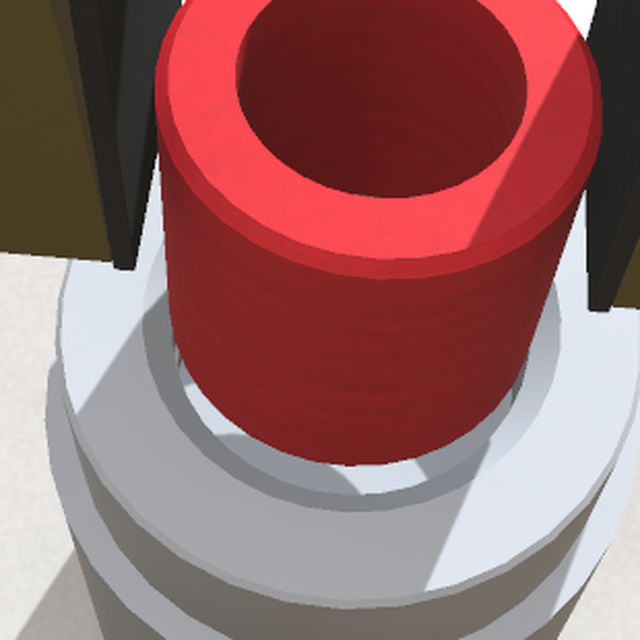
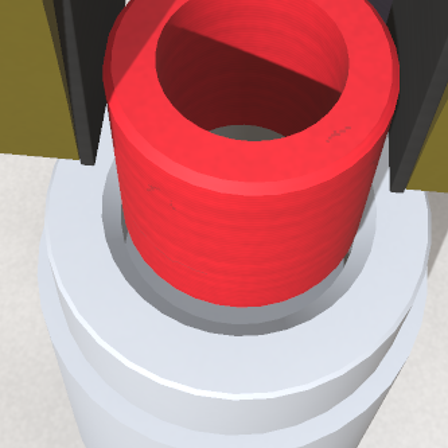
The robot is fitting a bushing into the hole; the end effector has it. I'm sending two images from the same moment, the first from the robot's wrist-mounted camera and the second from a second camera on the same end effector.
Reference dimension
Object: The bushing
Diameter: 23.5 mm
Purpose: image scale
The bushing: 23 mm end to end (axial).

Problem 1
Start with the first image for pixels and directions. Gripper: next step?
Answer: It's lined up and straight, so push it straight in.
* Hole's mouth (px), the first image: (353, 308)
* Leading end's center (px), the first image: (353, 293)
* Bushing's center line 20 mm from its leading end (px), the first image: (378, 107)
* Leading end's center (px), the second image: (242, 191)
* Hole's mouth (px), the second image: (240, 201)
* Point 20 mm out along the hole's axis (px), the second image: (252, 88)
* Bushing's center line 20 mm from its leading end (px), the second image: (251, 76)
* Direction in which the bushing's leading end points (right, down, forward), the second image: [-0.04, 0.58, 0.81]
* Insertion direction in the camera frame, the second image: [-0.06, 0.60, 0.80]
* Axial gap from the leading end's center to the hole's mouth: 2.1 mm
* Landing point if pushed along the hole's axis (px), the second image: (241, 201)
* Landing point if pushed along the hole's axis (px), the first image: (351, 308)
